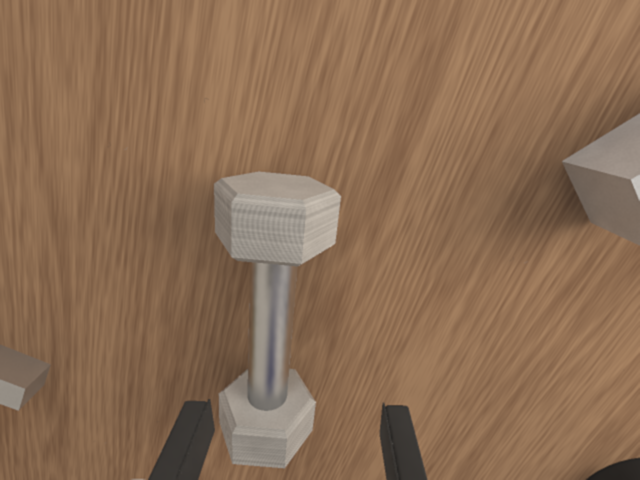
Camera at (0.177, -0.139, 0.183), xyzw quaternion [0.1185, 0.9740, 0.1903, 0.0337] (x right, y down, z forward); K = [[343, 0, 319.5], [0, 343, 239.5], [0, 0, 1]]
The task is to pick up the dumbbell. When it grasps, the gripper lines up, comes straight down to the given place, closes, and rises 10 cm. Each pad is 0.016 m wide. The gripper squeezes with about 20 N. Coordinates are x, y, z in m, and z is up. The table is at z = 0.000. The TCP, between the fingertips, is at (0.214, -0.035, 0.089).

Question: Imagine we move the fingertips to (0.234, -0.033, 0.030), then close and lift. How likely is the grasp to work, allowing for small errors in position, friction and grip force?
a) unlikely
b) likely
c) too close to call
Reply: c

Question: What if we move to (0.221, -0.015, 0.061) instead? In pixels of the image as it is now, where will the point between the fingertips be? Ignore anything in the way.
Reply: (299, 399)
